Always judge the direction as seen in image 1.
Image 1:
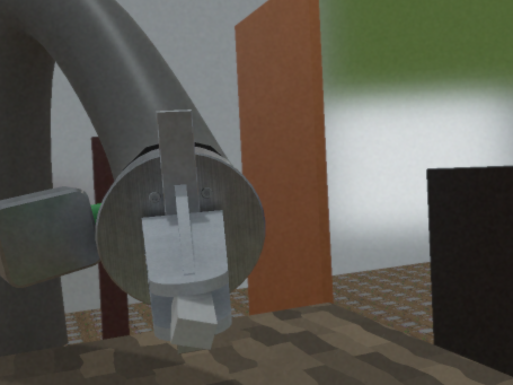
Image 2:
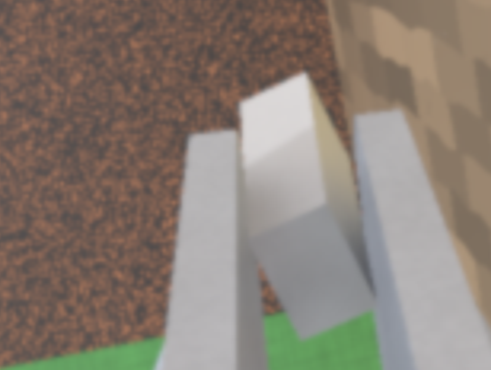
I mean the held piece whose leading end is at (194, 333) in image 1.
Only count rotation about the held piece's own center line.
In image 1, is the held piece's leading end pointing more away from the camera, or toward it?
toward
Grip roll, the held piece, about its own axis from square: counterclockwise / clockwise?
clockwise
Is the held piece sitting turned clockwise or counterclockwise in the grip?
clockwise
